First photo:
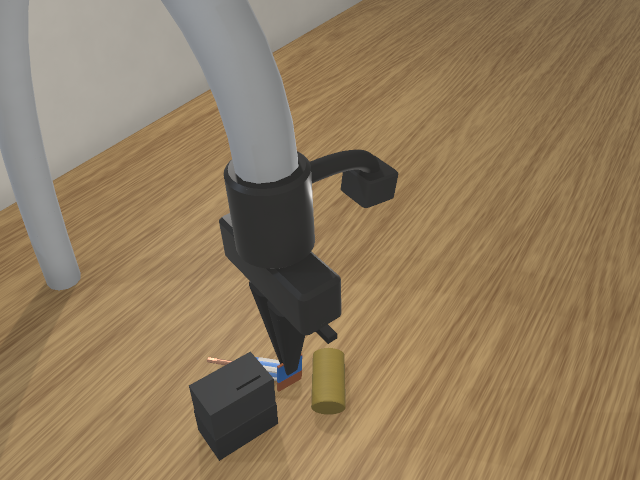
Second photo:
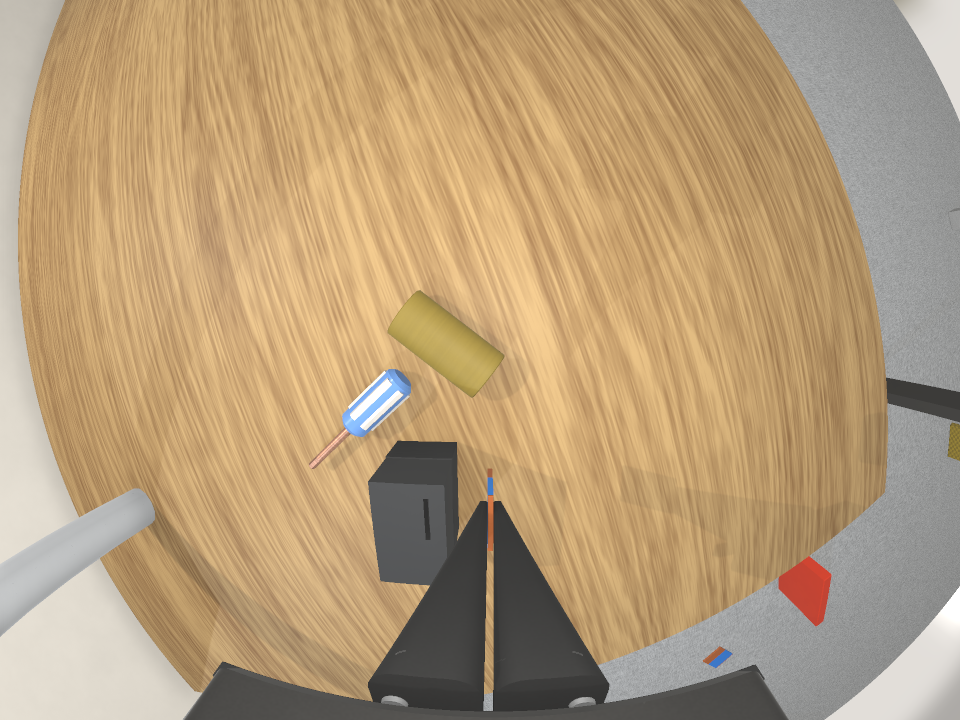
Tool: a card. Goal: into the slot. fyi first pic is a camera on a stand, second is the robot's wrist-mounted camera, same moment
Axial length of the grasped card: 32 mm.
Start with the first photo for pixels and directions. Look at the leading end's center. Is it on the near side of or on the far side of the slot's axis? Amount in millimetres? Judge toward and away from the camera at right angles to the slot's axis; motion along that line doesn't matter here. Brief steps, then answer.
The first photo: leading end at (289, 384), slot at (248, 382)
The second photo: leading end at (489, 492), slot at (426, 520)
Let g be the gap along the axis, d the offset away from the first photo's camera, and s the offset to the right in the first photo
s ≈ 35.0 mm
In the first photo it looks -7.1 mm out along the axis: 0.61 g + 0.79 d - 0.04 s = -7.1
In the second photo it looks 23.4 mm across the axis (right is positive): -0.98 d + 0.19 s = 23.4
Solving: g = 12.8 mm, d = -17.1 mm
Final answer: 17.1 mm to the near side
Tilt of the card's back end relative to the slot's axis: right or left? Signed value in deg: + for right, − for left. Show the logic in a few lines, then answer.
Leading end at (289, 384)
10 mm back along its center line: (289, 377)
If it were straight, that would be at (289, 377)
The difference has a component of 0.5 px right
At about 1.19 px/mm, that's 0.5 / 1.19 = 0.4 mm
Its back end leans asin(0.4 / 10) = 2° that way, so its leading end points left
Final answer: 2
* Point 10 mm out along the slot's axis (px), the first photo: (247, 375)
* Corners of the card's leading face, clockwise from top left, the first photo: (277, 390), (300, 377), (301, 378), (278, 392)
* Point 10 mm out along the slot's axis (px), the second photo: (423, 529)
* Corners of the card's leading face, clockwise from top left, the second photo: (487, 468), (492, 468), (491, 516), (487, 516)
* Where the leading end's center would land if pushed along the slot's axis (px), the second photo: (489, 481)
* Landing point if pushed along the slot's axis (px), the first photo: (290, 393)
